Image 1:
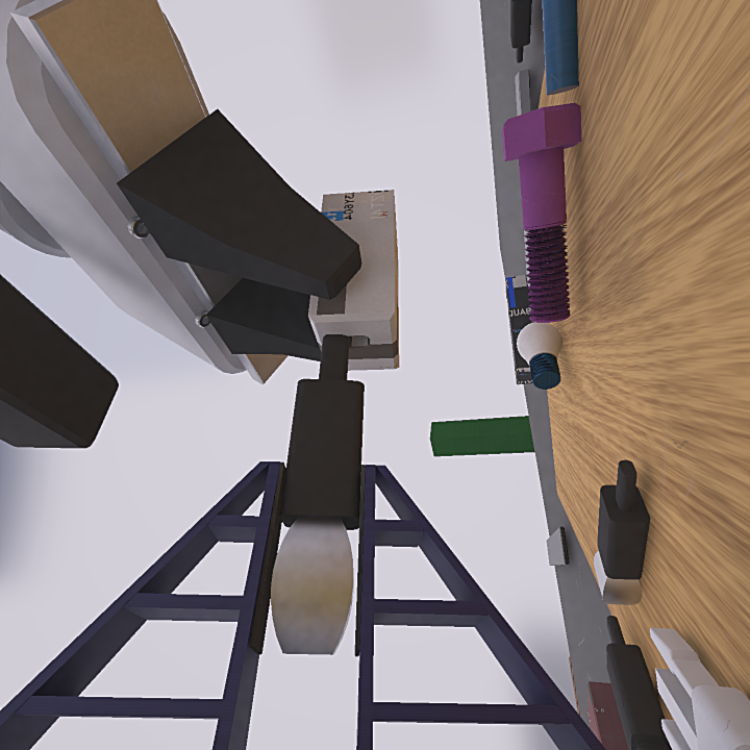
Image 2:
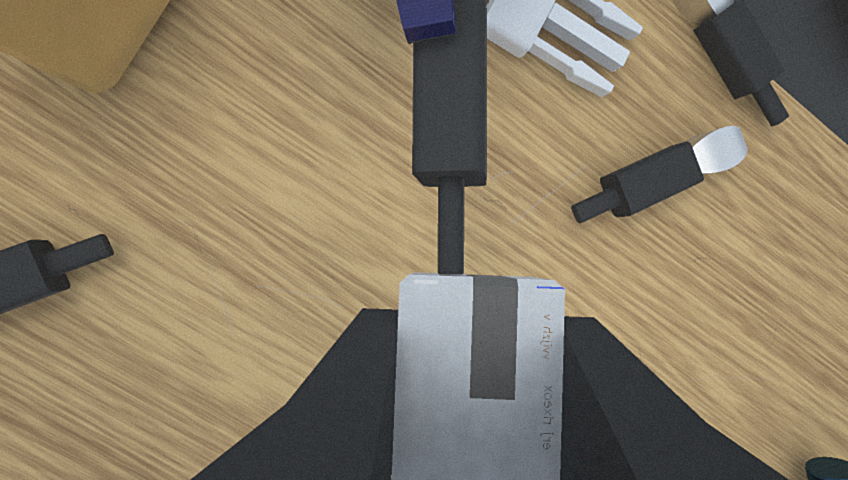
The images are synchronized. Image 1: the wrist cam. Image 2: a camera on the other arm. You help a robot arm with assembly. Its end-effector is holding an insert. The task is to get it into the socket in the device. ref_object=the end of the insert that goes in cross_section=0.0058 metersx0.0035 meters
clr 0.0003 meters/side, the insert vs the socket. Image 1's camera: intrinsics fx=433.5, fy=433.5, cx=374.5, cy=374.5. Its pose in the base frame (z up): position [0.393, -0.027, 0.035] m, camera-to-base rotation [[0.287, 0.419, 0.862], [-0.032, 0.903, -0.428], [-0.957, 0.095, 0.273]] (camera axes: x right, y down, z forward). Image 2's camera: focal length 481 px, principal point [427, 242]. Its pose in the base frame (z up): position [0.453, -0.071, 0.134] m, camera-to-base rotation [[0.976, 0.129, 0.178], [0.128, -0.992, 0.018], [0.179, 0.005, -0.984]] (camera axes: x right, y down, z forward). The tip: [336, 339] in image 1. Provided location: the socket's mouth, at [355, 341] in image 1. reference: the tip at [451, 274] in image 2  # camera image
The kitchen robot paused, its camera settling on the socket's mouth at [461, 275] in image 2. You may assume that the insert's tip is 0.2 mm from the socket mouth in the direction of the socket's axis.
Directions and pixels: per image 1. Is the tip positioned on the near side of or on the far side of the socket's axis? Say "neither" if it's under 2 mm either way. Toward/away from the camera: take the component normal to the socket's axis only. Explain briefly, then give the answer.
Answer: Image 1: tip at [336, 339], socket at [355, 341]
Image 2: tip at [451, 274], socket at [461, 275]
Let g be the gap along the axis, d the offset away from image 1's camera, and s the offset to the right in image 1
s ≈ -4.2 mm
In image 1 it looks -0.4 mm out along the axis: 0.82 g + 0.57 d + 0.02 s = -0.4
In image 2 it looks -1.4 mm across the axis (right is positive): 0.99 d + 0.13 s = -1.4
Solving: g = 0.2 mm, d = -0.9 mm
Answer: neither

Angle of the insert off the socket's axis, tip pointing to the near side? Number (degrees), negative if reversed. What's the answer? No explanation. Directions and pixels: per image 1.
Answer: -2

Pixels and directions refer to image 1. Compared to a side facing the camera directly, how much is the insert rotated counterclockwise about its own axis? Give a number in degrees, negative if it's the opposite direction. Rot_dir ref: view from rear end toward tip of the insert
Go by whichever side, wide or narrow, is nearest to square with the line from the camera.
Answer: 5
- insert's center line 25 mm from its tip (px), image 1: [327, 446]
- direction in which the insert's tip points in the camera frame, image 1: [0.02, -0.84, 0.54]
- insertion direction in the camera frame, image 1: [0.02, -0.86, 0.51]
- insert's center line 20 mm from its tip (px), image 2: [451, 133]
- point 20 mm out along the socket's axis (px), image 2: [465, 142]
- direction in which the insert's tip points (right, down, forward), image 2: [-0.01, 1.00, -0.04]
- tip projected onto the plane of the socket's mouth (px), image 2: [450, 275]
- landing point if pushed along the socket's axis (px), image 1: [336, 338]

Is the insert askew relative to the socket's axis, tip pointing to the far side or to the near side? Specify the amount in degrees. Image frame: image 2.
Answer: 0°
